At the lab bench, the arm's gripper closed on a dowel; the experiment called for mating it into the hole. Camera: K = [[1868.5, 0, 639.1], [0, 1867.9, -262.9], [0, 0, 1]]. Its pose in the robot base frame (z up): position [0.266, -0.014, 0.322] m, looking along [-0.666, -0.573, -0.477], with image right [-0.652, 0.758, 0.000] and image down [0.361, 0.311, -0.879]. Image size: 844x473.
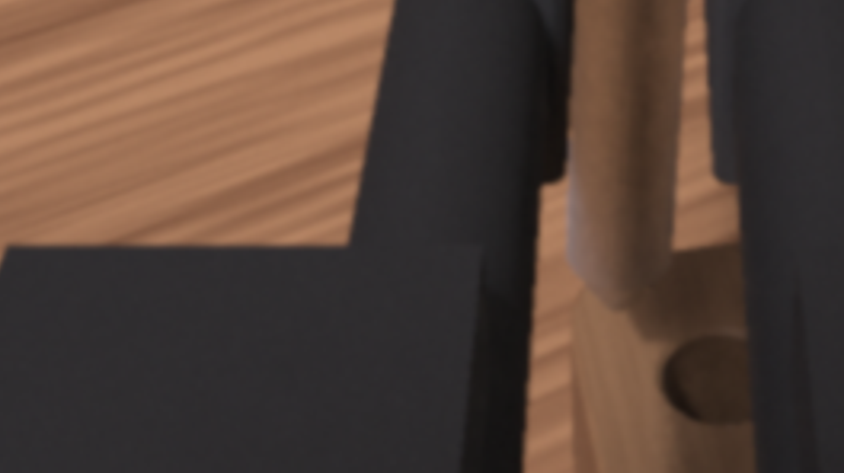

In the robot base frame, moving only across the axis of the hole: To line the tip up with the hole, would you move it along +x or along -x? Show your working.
Move right ≈ 7.9 mm, along [-0.64, 0.77, 0.00]
Move farther from the camera ≈ 0.3 mm, along [-0.77, -0.64, 0.00]
x: 7.9 × -0.64 + 0.3 × -0.77 = -5.3 mm
=> -x
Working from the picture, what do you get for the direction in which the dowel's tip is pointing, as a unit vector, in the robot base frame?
[0.06, 0.00, -1.00]
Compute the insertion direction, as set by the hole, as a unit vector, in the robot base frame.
[0.00, 0.00, -1.00]
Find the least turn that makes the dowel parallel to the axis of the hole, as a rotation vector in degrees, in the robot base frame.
[0, 4, 0]
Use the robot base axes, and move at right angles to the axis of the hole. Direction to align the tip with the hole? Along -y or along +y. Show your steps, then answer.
Move right ≈ 7.9 mm, along [-0.64, 0.77, 0.00]
Move farther from the camera ≈ 0.3 mm, along [-0.77, -0.64, 0.00]
y: 7.9 × 0.77 + 0.3 × -0.64 = 5.9 mm
=> +y
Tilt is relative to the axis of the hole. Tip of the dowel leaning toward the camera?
Yes
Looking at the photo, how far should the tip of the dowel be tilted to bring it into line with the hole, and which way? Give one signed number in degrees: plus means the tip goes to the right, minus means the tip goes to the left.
2°
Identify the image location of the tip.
(617, 302)
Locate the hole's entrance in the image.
(719, 374)
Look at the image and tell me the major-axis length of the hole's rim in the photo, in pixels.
117 px
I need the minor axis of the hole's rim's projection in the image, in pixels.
90 px
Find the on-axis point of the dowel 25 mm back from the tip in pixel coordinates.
(630, 25)
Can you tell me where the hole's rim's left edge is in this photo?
(661, 373)
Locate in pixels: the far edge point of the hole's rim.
(718, 330)
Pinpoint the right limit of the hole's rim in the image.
(778, 375)
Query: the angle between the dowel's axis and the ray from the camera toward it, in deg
47°
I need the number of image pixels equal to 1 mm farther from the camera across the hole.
10.0
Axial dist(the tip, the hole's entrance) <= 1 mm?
no
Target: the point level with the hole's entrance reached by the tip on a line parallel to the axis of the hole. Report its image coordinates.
(617, 375)
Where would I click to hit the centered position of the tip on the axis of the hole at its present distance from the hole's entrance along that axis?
(721, 301)
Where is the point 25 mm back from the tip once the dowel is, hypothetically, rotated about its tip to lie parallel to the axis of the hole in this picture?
(615, 36)
